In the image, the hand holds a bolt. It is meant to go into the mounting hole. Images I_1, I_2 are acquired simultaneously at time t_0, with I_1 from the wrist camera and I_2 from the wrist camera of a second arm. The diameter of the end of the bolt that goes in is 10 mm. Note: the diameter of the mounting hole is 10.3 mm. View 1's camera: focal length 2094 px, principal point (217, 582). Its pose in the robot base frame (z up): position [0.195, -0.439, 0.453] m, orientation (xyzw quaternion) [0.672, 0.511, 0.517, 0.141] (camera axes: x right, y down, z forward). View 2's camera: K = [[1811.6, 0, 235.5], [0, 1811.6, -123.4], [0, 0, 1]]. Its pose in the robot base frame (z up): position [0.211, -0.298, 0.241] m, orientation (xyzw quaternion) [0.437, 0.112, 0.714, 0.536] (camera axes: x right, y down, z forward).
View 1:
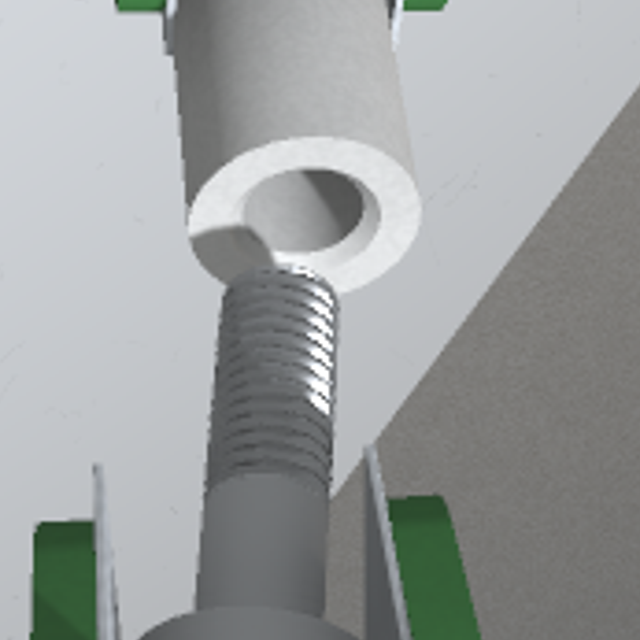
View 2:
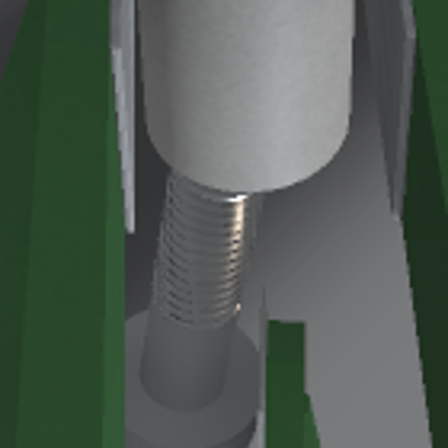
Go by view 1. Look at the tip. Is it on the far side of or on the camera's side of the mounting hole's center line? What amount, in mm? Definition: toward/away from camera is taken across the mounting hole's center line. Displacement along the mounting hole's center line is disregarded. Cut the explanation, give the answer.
Far side, 0.5 mm
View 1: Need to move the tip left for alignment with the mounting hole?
No
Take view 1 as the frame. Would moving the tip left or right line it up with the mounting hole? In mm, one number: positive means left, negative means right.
-2.8
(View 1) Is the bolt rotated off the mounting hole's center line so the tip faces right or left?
Right
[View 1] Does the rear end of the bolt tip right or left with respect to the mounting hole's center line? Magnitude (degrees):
Left, 8°
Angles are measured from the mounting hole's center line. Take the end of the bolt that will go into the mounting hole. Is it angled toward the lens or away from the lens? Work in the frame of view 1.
Away from the lens
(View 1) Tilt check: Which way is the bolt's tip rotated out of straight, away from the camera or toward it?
The tip is rotated 2° away from the camera.
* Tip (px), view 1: (280, 301)
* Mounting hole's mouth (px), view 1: (304, 222)
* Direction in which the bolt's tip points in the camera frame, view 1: [0.07, -0.82, 0.57]
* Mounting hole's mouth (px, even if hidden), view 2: (247, 112)
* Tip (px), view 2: (221, 159)
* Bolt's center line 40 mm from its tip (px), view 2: (179, 391)
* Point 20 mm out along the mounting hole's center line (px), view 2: (249, 242)
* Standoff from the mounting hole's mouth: 7.9 mm
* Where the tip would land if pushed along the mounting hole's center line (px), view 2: (219, 106)
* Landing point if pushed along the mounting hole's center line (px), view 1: (272, 231)
